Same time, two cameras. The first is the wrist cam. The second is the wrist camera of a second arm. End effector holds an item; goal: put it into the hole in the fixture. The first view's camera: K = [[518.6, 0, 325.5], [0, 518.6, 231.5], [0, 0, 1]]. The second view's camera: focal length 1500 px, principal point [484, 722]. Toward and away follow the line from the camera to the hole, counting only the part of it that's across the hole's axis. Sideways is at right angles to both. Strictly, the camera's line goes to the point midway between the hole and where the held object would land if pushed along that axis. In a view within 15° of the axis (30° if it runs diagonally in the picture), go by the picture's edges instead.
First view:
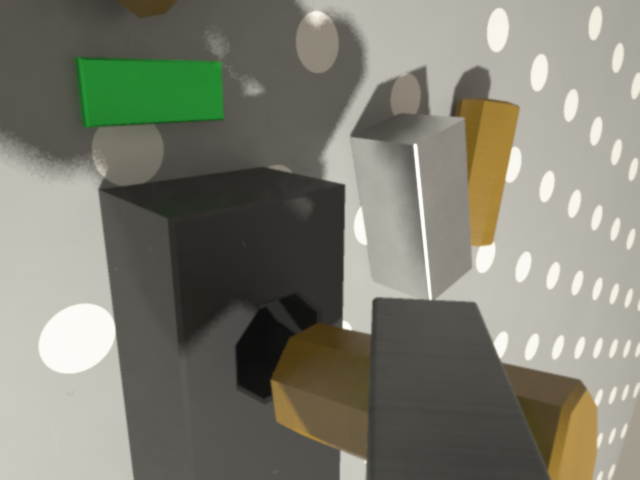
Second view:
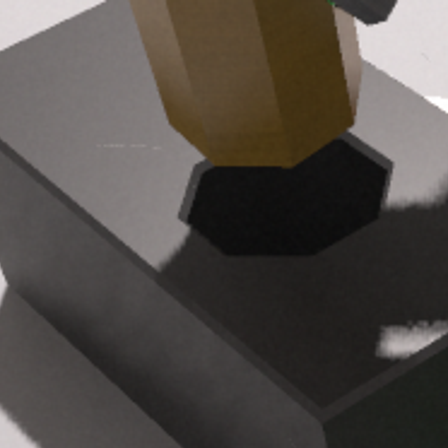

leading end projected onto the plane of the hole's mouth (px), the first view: [277, 358]
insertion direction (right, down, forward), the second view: [0.07, 0.58, 0.81]
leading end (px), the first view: [306, 376]
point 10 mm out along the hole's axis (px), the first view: [306, 362]
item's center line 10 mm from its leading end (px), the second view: [253, 41]
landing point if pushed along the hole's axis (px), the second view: [283, 177]
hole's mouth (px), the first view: [281, 347]
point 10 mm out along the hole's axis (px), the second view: [273, 125]
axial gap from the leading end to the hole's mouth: 11.5 mm
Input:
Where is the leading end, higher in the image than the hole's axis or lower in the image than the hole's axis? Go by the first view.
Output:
lower
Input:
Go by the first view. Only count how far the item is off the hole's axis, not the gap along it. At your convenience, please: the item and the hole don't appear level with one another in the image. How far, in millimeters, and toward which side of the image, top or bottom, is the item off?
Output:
Toward the bottom, 2.9 mm
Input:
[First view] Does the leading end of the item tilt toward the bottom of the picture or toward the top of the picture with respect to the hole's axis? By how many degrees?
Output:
11° down
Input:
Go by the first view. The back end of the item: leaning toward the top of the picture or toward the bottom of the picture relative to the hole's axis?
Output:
up
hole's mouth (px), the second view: [286, 189]
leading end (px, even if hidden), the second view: [268, 102]
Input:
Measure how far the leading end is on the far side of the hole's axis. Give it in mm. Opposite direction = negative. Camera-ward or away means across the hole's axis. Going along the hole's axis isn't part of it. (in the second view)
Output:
3.0
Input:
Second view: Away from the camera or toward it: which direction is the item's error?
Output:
Away from the camera.
